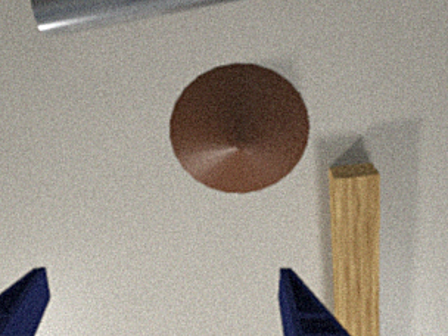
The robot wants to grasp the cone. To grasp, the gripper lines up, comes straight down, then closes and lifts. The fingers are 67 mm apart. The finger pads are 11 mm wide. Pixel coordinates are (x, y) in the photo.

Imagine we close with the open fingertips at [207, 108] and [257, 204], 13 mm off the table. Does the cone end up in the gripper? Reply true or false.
false
